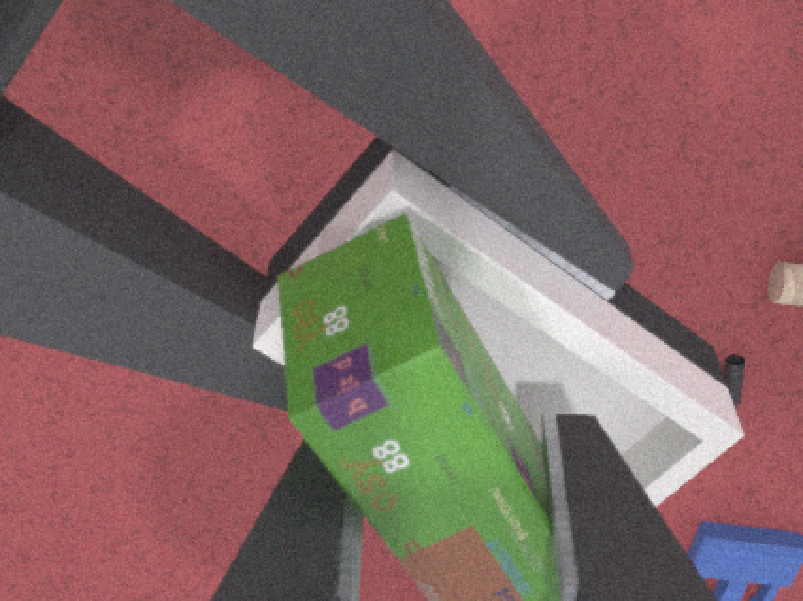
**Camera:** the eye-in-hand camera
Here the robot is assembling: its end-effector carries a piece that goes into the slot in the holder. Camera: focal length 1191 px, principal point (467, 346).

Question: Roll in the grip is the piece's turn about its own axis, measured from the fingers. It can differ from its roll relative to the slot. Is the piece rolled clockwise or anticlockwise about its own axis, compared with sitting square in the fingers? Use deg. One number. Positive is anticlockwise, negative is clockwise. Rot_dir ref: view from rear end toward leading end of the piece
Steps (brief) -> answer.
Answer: Across its leading end, its midline runs from (376, 408) to (486, 356)
Square in the fingers, that would run from (369, 389) to (491, 375)
So it's rolled about 24° anticlockwise
=> 24
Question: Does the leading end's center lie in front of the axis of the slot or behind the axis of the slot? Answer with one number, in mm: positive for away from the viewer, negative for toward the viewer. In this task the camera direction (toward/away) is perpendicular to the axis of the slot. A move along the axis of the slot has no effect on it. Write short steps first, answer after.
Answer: Leading end at (430, 382), slot at (507, 394)
Gap along the axis ≈ 2.9 mm
Pushed straight in, it lands at (430, 370)
Its miss has a component of 28.2 px toward the viewer
Scale that way ≈ 5.42 px/mm
Offset = 28.2 / 5.42 = 5.2 mm
=> -5.2
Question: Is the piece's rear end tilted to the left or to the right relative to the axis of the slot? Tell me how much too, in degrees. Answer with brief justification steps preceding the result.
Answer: Leading end at (430, 382)
30 mm back along its center line: (466, 532)
If it were straight, that would be at (432, 534)
The difference has a component of 34.6 px to the right
At about 8.2 px/mm, that's 34.6 / 8.2 = 4.2 mm
Its rear end leans asin(4.2 / 30) = 8° that way, so its leading end points to the left
=> Right, 8 degrees
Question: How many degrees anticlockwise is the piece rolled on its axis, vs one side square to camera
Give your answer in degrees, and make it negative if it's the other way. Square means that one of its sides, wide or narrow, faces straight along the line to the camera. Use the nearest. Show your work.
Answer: Across its leading end, its midline runs from (376, 408) to (486, 356)
Square to the camera, that would run from (370, 396) to (490, 368)
So it's rolled about 15° anticlockwise
=> 15
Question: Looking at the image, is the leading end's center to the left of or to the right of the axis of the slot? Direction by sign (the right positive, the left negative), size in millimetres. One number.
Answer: -10.9
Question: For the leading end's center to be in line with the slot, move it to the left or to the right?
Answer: Right
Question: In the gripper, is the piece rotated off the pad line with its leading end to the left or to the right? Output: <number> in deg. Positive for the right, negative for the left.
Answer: -8
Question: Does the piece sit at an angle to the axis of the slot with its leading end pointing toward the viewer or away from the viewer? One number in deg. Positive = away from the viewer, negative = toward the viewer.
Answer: 0
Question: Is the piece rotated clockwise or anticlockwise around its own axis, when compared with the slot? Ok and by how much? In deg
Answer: Clockwise, 25 degrees
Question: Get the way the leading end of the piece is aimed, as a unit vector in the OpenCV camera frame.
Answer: [-0.17, -0.59, 0.79]
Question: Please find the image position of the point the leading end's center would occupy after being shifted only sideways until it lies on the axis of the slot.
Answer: (508, 406)
